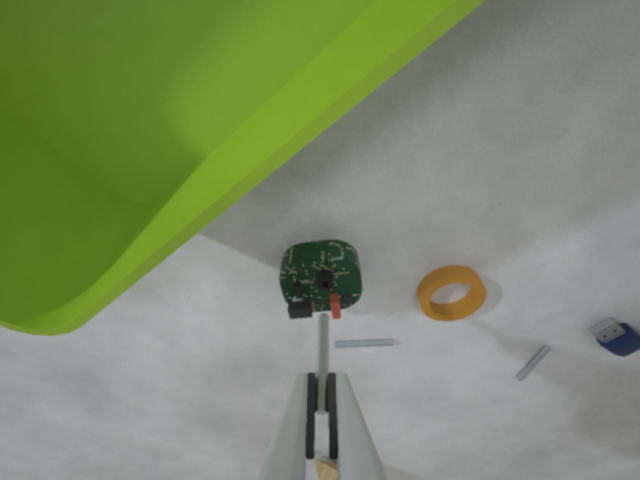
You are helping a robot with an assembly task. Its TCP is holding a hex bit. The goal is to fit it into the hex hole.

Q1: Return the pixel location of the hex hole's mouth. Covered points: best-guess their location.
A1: (325, 284)

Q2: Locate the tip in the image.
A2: (323, 315)

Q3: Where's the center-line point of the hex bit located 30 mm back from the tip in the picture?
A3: (321, 404)

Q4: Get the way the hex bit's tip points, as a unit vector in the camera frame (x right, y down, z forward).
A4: [0.02, -0.67, 0.74]

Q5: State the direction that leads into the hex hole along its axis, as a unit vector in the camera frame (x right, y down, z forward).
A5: [-0.01, -0.59, 0.81]

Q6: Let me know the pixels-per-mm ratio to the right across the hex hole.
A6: 2.5

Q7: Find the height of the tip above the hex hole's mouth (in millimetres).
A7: 20.6 mm

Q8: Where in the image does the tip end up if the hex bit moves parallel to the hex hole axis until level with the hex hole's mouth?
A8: (323, 275)

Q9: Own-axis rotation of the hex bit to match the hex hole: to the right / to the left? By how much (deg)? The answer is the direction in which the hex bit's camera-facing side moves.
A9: Hard to tell from this view: probably between 16° left and 18° right. I'd look again from closer, or from another side.

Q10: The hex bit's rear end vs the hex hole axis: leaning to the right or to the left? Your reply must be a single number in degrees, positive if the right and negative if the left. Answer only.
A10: -2

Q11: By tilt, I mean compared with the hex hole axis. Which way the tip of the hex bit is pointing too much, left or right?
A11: It points too much to the right.

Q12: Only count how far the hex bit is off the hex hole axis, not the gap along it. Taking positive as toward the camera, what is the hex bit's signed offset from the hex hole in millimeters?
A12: +5.4 mm

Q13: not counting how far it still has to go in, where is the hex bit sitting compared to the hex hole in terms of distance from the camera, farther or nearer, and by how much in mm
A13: nearer, 5.4 mm

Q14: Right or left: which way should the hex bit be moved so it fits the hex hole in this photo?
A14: right

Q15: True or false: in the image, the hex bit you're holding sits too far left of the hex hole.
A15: True

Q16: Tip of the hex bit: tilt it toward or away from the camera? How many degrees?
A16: Away, 6°

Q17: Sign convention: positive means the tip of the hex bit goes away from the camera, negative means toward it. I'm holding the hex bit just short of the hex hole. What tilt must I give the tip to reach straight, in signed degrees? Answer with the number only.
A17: 6

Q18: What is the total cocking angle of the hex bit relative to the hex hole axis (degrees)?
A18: 6°
